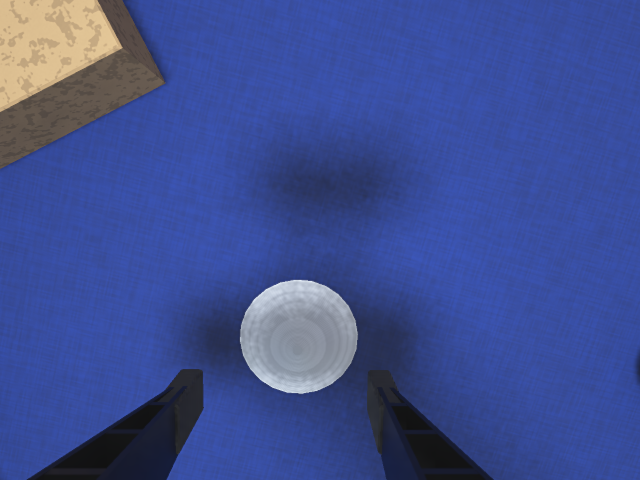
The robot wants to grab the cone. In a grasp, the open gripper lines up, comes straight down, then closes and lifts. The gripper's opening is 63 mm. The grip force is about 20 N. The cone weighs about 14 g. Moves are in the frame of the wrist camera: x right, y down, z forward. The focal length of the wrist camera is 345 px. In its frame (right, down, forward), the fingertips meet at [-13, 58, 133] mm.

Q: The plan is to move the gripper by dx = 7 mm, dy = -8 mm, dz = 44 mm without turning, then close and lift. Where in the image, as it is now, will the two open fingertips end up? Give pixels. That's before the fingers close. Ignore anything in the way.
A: [245, 337] and [368, 337]

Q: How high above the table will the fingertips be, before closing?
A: -1 mm

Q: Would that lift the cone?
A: No.

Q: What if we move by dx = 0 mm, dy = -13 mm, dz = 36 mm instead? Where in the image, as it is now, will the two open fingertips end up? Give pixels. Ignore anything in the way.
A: [228, 332] and [357, 332]
